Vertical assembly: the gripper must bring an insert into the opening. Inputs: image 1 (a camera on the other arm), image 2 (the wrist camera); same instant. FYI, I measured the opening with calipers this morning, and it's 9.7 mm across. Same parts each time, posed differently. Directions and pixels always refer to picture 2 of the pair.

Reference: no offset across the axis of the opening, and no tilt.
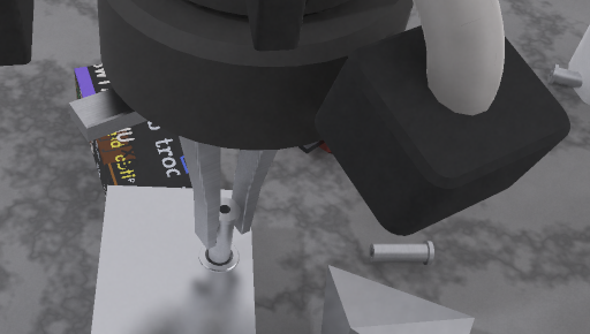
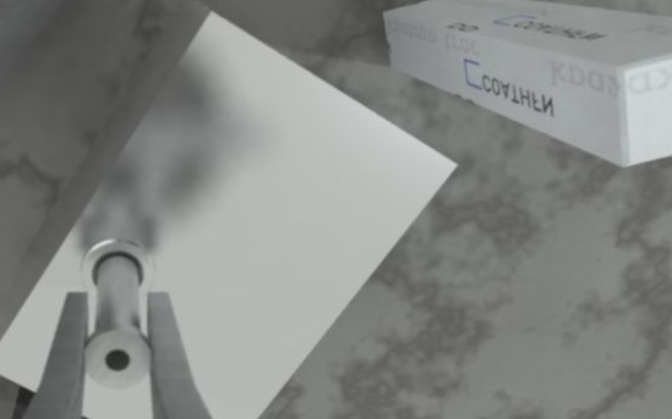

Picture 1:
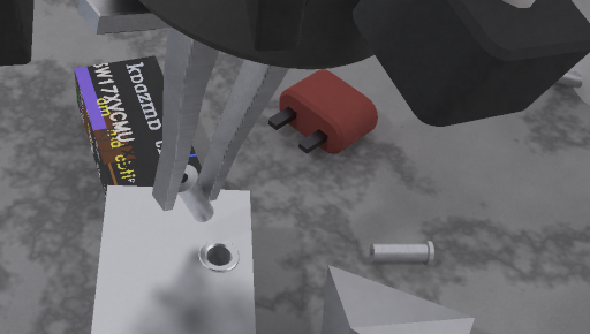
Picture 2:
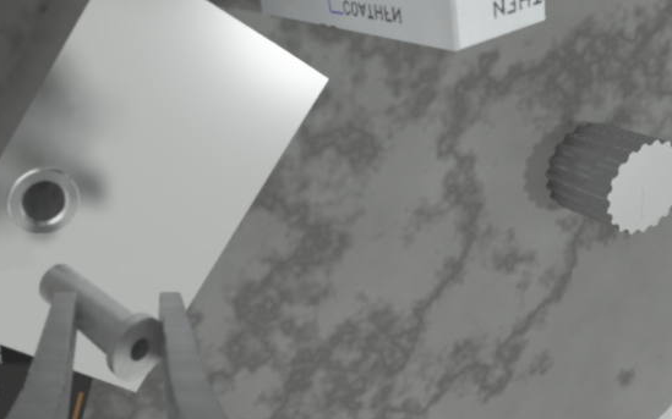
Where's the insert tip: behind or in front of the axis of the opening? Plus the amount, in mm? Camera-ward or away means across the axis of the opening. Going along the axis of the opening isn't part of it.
Behind, 12.4 mm
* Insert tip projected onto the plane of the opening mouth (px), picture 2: [48, 253]

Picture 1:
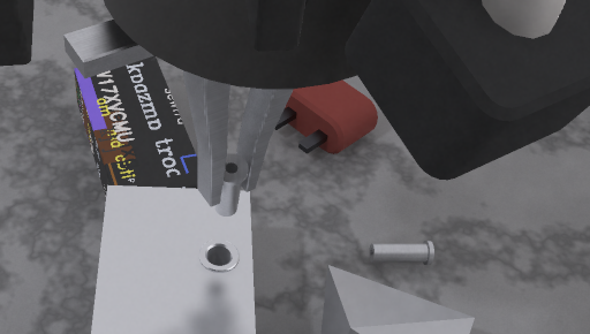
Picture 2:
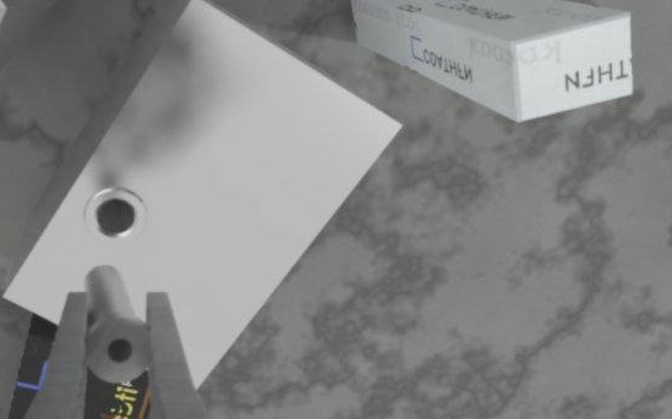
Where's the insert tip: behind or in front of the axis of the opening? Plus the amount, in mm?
Behind, 2.5 mm
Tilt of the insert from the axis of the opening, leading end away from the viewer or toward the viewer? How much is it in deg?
Away, 10°
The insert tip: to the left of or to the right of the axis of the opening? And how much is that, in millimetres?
Left, 2.3 mm
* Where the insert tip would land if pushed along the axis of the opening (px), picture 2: [106, 226]

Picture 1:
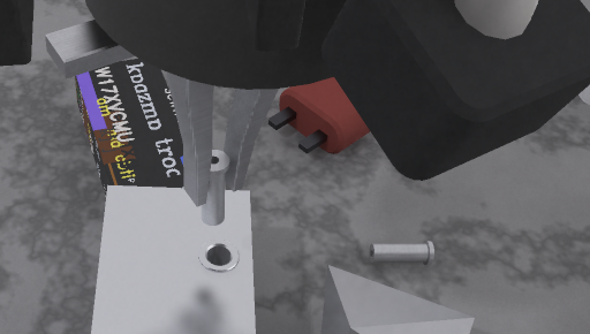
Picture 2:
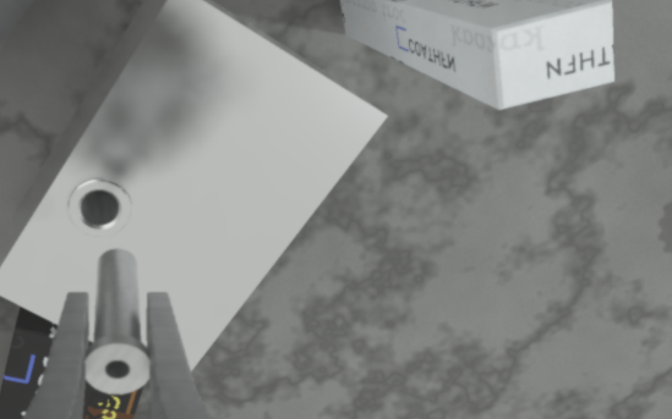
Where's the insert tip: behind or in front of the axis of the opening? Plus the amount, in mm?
Behind, 0.4 mm
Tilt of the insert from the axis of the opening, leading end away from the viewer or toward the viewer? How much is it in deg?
Toward, 7°
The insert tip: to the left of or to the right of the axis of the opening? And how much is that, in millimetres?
Right, 4.5 mm
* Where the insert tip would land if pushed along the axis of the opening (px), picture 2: [117, 211]

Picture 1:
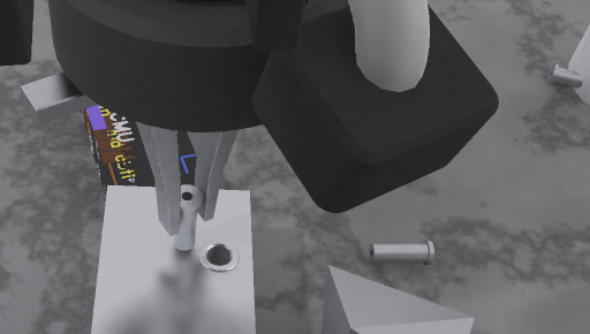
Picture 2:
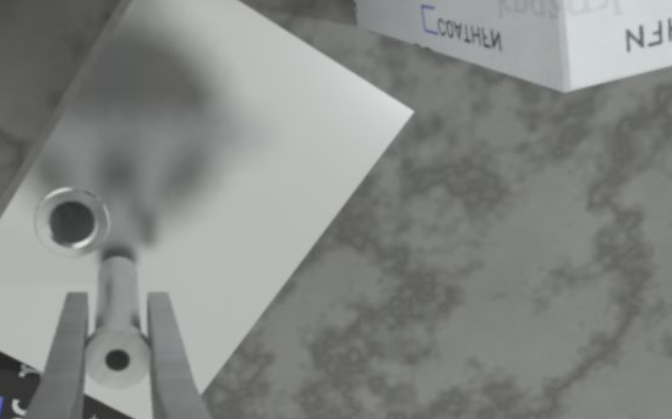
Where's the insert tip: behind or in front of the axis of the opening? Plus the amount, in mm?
Behind, 10.1 mm
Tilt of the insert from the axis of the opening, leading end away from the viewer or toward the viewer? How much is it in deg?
0°
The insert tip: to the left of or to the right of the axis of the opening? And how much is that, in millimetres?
Right, 10.5 mm
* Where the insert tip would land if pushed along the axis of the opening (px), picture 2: [117, 270]

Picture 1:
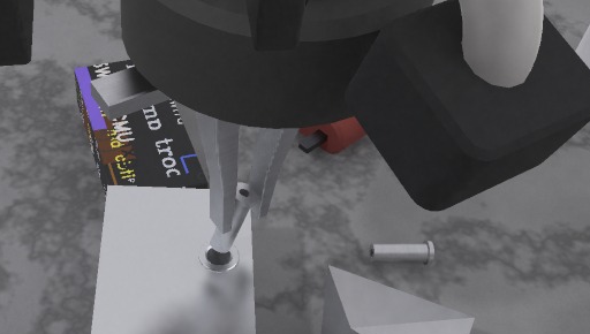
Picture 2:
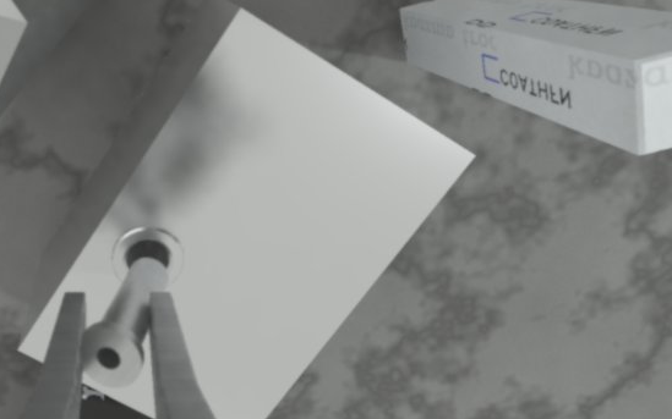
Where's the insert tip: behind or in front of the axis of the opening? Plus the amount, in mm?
Behind, 0.1 mm
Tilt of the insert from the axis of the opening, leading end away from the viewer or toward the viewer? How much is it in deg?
Away, 2°
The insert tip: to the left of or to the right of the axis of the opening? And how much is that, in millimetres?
0.0 mm
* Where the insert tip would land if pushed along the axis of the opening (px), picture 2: [147, 261]
